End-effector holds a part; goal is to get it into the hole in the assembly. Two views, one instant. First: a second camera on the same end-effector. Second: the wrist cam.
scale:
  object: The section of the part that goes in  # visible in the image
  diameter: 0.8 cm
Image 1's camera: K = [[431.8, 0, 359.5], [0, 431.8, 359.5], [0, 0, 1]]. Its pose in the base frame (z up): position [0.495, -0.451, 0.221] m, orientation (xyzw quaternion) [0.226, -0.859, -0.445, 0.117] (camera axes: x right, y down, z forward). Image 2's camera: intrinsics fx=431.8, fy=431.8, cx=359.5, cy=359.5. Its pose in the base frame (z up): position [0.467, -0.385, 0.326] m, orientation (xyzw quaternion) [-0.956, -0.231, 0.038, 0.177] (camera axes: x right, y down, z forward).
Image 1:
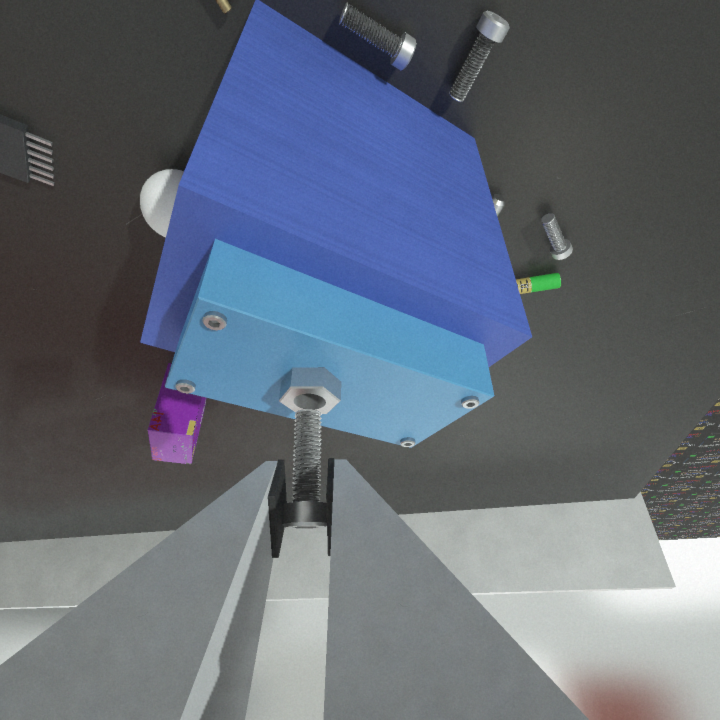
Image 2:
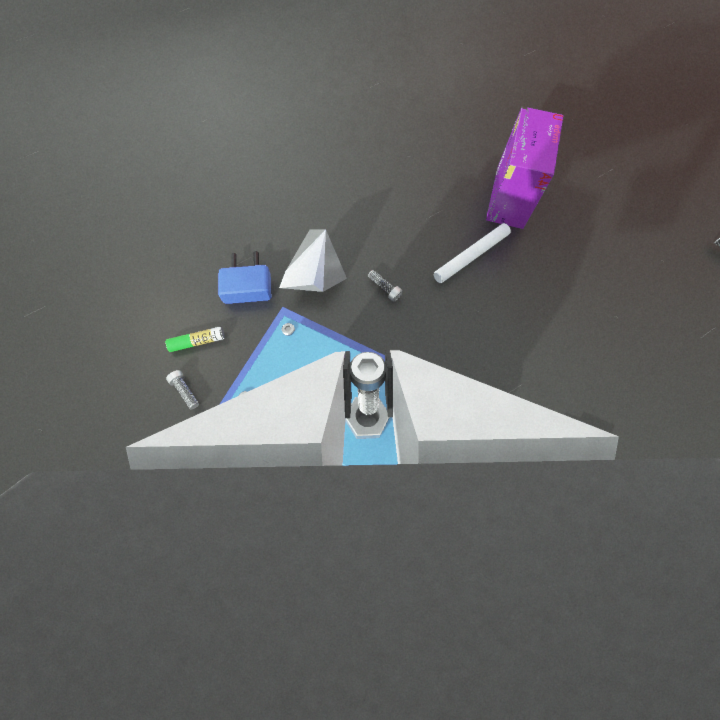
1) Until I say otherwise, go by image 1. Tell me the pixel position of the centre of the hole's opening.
(309, 401)
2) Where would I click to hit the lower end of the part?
(308, 413)
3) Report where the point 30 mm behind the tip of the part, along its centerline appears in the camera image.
(305, 519)
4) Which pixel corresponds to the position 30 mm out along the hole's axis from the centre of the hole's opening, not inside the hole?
(301, 504)
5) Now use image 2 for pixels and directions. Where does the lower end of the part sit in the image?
(368, 405)
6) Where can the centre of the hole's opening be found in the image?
(367, 415)
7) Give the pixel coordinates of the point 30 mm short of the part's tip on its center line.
(367, 369)
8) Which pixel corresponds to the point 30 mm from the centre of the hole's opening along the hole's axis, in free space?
(369, 394)
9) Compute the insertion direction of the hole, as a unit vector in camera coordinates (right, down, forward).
[-0.01, 0.36, 0.93]
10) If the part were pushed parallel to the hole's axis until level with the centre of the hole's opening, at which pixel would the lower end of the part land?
(368, 407)
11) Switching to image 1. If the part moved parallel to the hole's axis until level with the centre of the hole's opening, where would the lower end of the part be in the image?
(308, 407)
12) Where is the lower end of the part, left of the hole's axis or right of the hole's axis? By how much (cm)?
left, 0.02 cm
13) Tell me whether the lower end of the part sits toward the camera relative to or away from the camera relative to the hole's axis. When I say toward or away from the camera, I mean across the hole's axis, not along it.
away
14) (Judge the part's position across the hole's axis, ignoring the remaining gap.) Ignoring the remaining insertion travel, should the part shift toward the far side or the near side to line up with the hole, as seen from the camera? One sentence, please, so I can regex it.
It should shift toward the near side.
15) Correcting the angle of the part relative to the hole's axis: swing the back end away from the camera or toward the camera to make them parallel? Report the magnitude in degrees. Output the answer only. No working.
toward, 9.1°
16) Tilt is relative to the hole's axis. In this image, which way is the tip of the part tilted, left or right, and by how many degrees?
Left, 3.0 degrees
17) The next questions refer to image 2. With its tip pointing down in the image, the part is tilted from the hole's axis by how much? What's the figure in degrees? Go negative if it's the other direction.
+9.3
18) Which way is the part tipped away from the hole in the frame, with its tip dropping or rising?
dropping
